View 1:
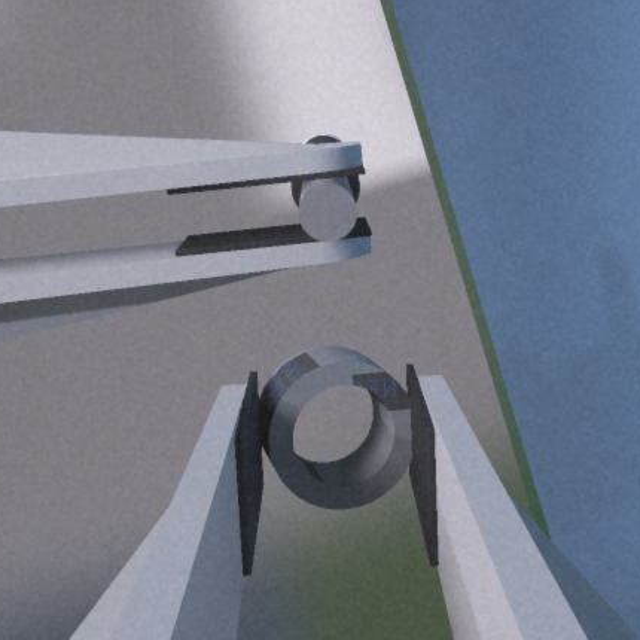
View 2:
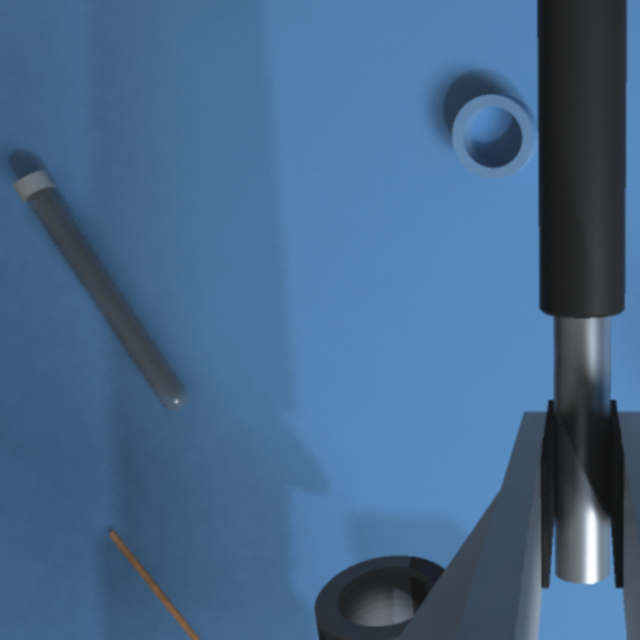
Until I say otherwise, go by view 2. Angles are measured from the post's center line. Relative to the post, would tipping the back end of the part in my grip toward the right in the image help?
No
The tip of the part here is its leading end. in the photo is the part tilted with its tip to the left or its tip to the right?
left
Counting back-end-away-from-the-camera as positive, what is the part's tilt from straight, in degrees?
12 degrees
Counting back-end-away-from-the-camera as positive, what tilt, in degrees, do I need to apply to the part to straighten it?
-12 degrees
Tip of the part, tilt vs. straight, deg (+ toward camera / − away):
12°
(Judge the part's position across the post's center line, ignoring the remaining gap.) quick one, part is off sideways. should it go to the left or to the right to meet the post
to the right
